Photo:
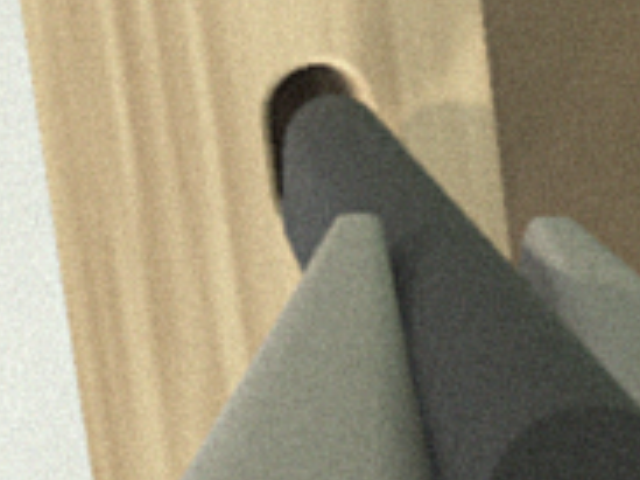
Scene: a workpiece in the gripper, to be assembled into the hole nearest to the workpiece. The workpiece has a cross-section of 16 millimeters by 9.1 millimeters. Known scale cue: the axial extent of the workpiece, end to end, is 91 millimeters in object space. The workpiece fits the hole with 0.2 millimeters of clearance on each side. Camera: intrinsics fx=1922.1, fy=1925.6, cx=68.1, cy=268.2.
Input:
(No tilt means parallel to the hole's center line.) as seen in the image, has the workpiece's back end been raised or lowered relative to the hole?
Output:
it's been lowered.

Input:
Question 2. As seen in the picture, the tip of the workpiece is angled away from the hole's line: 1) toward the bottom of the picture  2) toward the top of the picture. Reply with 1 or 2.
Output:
2

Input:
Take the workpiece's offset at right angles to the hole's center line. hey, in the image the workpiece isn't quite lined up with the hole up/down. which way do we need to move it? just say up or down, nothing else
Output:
up

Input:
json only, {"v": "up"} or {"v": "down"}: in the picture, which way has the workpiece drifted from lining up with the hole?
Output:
{"v": "down"}

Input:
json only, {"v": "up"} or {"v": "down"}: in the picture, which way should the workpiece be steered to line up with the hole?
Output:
{"v": "up"}

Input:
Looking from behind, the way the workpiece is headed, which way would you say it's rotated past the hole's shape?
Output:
Clockwise.

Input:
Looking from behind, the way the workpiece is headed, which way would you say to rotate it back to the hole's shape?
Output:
Counterclockwise.
